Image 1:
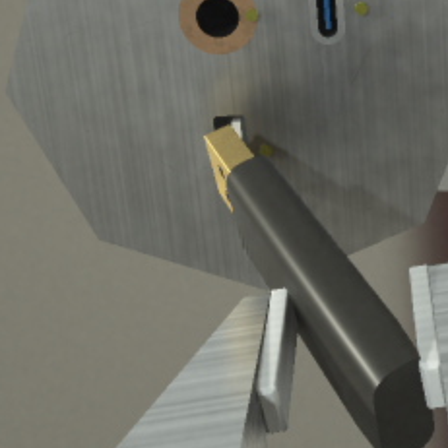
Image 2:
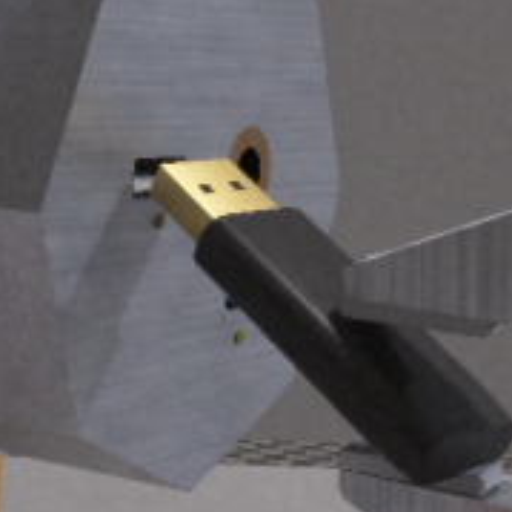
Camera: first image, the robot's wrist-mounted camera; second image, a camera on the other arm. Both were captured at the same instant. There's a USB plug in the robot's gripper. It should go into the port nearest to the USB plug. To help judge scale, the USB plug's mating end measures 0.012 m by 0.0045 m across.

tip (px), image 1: [224, 158]
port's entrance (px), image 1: [232, 151]
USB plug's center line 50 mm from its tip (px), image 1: [397, 403]
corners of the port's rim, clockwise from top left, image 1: [212, 116], [244, 114], [252, 186], [220, 188]
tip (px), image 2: [188, 175]
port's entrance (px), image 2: [160, 177]
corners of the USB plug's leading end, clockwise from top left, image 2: [159, 163], [228, 157], [215, 186], [146, 193]
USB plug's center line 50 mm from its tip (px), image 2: [457, 445]
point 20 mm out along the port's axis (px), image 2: [301, 194]
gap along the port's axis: 3.7 mm
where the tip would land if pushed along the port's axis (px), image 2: [163, 172]
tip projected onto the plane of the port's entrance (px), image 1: [228, 148]

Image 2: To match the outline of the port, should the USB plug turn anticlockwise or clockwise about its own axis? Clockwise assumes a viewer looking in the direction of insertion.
clockwise

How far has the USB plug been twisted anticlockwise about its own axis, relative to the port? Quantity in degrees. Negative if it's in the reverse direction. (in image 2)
7.4

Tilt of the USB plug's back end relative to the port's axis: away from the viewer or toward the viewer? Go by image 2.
toward

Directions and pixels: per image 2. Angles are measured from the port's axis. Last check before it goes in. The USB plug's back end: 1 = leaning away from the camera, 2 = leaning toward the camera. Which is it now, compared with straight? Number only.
2

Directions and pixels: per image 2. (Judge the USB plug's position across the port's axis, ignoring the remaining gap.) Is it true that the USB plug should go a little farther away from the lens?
No

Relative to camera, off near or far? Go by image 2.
Far

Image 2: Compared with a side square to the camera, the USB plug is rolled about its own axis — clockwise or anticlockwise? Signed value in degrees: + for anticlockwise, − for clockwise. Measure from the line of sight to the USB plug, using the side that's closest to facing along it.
33.8

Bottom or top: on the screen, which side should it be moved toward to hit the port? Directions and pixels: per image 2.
bottom
